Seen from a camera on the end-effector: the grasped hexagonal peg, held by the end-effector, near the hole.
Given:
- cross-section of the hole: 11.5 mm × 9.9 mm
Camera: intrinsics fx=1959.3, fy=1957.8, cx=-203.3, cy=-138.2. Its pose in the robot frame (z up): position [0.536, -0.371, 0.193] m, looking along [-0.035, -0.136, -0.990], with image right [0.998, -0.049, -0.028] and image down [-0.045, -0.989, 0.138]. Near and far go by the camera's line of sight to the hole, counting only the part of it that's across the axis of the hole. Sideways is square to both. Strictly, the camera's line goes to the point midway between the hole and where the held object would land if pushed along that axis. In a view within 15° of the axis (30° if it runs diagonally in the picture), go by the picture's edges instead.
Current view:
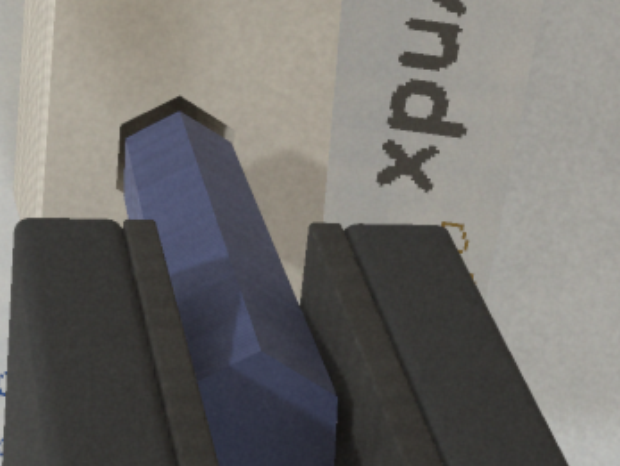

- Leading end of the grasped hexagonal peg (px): (177, 169)
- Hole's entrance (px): (175, 159)
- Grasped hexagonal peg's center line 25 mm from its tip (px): (207, 269)
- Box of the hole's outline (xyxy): [116, 99, 234, 219]
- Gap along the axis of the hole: 6 mm
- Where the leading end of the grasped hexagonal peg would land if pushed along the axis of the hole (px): (166, 149)
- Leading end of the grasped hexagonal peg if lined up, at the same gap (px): (186, 179)

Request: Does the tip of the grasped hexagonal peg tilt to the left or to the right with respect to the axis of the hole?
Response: Right

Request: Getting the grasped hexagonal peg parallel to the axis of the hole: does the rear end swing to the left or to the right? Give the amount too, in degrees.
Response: 3.7° right

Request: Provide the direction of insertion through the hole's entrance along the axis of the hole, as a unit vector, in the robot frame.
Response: [0.00, 0.00, -1.00]

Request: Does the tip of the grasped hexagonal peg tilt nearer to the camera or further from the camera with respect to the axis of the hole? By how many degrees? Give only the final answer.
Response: 2.5° further

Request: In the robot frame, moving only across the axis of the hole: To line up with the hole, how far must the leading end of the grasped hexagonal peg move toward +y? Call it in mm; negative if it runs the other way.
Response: -1

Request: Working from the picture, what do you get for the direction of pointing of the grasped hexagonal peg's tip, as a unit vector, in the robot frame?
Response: [0.08, -0.01, -1.00]

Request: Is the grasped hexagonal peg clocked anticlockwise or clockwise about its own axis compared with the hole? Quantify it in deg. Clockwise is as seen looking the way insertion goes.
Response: 1.9° anticlockwise

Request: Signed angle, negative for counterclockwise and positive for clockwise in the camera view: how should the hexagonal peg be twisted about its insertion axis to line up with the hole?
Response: 1.9°

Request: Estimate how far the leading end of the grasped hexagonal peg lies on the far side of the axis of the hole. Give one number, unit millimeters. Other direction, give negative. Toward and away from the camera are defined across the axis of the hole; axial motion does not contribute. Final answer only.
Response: -1
